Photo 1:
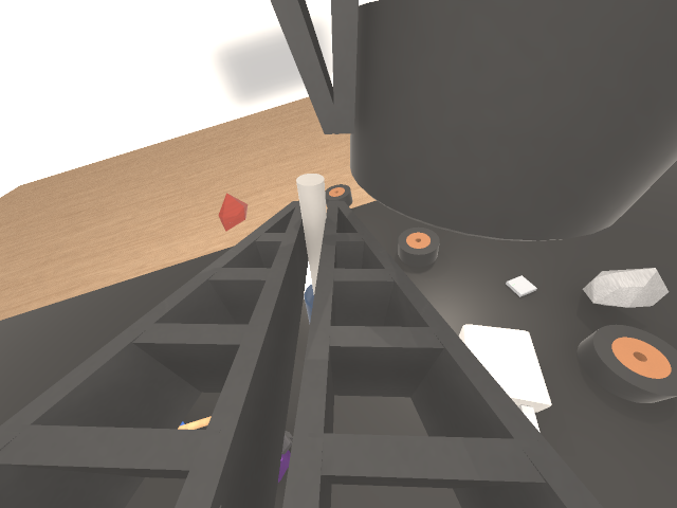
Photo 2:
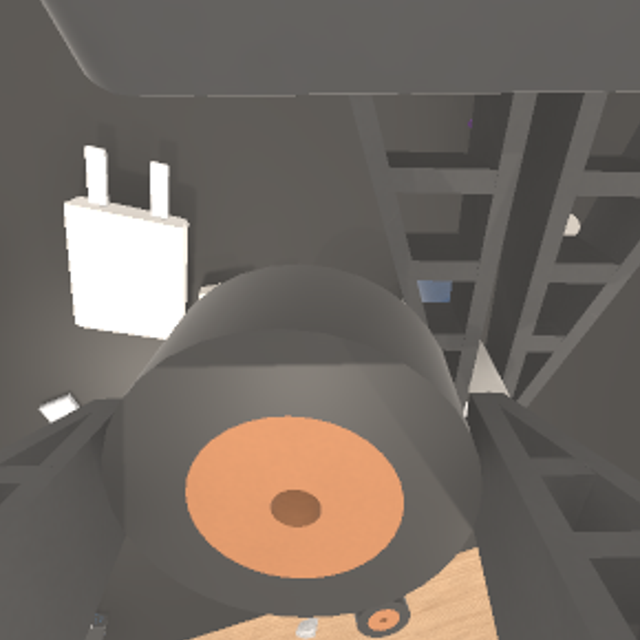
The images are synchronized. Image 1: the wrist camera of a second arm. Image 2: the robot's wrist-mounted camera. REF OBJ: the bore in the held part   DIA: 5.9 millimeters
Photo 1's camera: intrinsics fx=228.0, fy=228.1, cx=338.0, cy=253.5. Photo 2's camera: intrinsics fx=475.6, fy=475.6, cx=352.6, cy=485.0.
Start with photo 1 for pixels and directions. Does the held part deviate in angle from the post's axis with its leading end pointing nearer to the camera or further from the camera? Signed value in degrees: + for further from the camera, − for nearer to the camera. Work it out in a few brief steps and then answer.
If it were straight, the held part would be seen about 69° from end-on
It's seen about 69° from end-on
Its back end leans 69 - 69 = 0°
Answer: 0
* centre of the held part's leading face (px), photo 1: (464, 169)
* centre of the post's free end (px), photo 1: (310, 179)
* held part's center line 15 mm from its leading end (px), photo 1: (503, 64)
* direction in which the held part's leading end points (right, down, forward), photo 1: [0.02, 0.72, 0.69]
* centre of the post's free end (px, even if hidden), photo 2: (497, 414)
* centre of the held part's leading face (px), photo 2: (308, 414)
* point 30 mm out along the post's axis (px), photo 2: (566, 565)
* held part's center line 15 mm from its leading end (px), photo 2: (299, 478)
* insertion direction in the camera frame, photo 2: [0.00, -0.64, 0.77]
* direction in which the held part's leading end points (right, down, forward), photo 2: [0.00, -0.64, 0.77]
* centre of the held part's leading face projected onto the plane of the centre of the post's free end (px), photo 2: (309, 407)
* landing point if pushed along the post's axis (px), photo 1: (460, 180)
